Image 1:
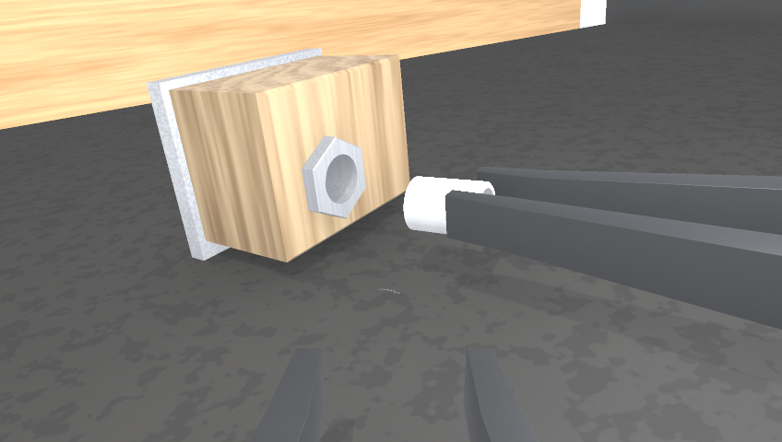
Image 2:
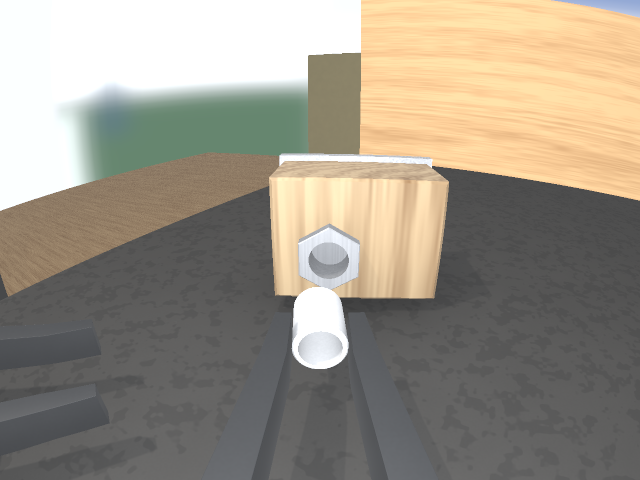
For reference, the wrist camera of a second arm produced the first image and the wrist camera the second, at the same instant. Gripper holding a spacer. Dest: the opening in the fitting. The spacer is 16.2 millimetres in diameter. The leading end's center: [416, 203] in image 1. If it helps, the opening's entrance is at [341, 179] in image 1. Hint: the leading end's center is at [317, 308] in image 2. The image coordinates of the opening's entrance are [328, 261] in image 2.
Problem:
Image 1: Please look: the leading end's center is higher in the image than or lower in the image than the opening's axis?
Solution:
lower
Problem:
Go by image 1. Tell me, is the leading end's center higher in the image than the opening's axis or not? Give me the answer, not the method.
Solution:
no
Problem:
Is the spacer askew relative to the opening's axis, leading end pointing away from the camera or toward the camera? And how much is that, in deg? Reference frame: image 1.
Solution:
toward, 4.7 degrees
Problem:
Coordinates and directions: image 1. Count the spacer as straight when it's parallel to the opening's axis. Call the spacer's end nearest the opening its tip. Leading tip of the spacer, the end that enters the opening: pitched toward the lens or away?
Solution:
Toward the lens
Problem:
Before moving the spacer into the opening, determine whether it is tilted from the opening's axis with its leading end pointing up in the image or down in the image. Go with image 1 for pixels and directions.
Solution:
down
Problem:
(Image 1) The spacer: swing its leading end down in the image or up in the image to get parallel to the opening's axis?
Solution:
up
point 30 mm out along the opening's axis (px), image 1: [418, 190]
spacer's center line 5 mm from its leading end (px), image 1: [431, 204]
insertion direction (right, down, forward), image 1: [-0.82, -0.16, 0.55]
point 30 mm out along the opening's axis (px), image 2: [325, 299]
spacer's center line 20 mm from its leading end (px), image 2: [320, 344]
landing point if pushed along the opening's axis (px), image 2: [322, 268]
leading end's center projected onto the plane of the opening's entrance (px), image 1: [338, 190]
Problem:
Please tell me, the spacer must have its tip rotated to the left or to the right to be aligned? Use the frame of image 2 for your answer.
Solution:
To the right.
